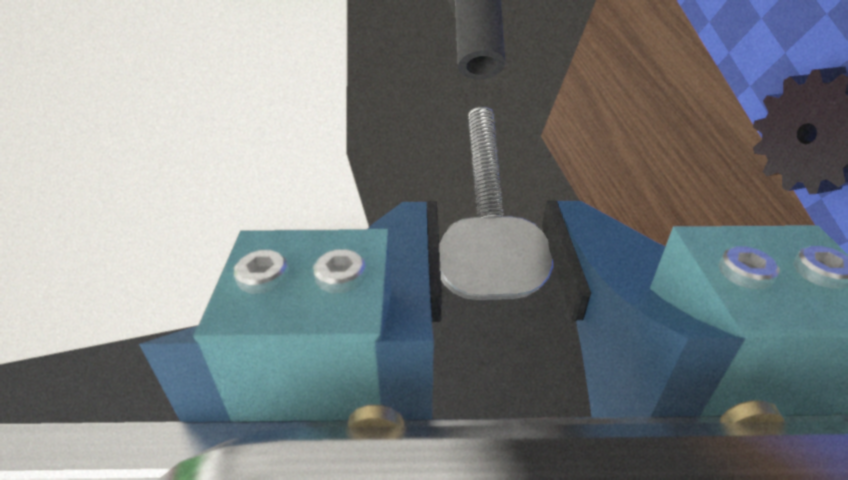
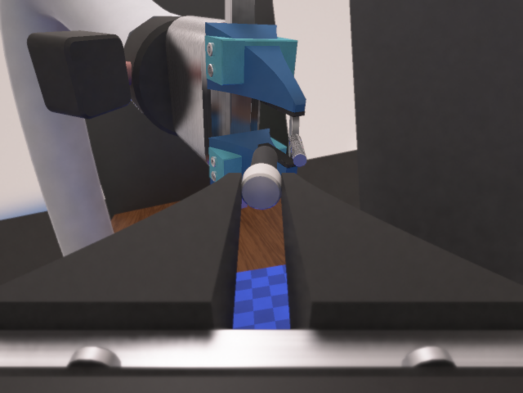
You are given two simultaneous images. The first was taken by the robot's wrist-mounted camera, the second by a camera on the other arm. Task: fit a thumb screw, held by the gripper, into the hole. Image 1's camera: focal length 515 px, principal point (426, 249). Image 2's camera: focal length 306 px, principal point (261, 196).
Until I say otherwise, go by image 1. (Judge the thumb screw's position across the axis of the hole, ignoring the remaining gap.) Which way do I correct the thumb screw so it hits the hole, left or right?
right
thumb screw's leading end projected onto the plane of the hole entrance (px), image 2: (300, 163)
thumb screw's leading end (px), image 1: (480, 113)
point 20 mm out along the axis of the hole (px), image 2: (267, 137)

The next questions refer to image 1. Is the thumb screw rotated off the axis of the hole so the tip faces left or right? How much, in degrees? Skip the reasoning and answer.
left, 2°

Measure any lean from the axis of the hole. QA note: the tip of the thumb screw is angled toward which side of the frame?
Left

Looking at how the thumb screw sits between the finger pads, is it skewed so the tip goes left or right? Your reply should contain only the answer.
left
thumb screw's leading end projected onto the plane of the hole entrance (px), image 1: (480, 102)
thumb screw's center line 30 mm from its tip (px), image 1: (494, 261)
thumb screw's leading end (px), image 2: (299, 160)

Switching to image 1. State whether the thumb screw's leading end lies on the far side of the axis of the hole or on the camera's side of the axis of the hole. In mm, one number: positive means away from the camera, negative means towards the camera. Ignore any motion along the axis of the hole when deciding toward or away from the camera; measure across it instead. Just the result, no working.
12.0

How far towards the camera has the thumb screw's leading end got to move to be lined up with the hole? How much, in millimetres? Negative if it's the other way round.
12.0
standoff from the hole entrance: 2.4 mm

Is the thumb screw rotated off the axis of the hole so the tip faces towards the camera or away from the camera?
away

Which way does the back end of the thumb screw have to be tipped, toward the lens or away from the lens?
Away from the lens
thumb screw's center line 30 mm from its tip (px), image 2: (293, 133)
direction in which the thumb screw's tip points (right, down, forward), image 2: [-0.02, 0.49, -0.87]
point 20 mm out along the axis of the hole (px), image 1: (487, 172)
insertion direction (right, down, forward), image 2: [-0.06, 0.51, -0.86]
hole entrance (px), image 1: (481, 65)
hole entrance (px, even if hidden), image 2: (265, 157)
